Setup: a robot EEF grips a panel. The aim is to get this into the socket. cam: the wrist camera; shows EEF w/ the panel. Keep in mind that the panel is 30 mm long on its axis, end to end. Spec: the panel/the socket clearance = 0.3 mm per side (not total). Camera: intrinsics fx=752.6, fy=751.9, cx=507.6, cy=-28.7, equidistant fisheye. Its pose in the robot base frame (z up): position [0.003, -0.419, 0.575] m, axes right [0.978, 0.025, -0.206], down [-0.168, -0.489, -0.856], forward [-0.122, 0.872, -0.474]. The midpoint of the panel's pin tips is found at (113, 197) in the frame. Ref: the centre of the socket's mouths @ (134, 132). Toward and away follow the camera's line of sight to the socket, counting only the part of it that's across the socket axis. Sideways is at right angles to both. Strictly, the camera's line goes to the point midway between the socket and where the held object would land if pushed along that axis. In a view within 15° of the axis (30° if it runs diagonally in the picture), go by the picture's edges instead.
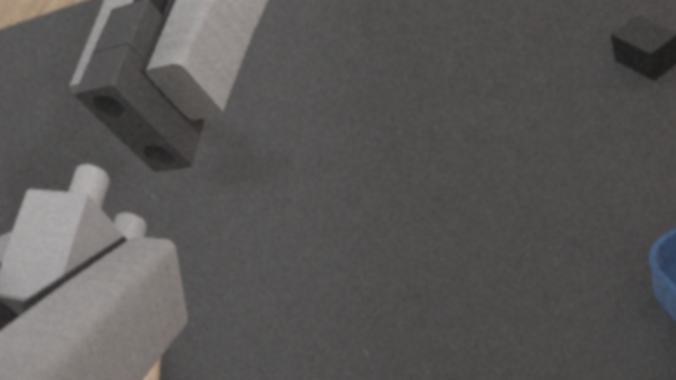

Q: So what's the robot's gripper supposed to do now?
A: Turn the panel 14.2° counterclockwise, as seen from its tail end. Then slide it straight in.

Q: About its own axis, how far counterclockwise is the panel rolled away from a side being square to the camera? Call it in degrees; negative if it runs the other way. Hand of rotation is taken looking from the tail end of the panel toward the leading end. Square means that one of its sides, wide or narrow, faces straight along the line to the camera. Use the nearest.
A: 35.4

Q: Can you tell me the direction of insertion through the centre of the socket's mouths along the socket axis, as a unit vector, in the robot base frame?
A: [0.00, 0.97, 0.23]

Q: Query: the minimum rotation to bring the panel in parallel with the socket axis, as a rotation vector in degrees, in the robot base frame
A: [0, 0, 0]

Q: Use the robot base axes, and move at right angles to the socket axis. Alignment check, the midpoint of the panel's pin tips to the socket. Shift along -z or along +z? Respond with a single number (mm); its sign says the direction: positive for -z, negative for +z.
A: 0

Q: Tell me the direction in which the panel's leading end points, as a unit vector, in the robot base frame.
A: [0.00, 0.97, 0.23]
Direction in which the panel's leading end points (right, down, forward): [-0.03, -0.67, 0.74]
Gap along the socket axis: 16 mm
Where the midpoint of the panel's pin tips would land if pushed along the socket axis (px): (134, 132)
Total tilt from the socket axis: 0.2°
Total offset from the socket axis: 0 mm
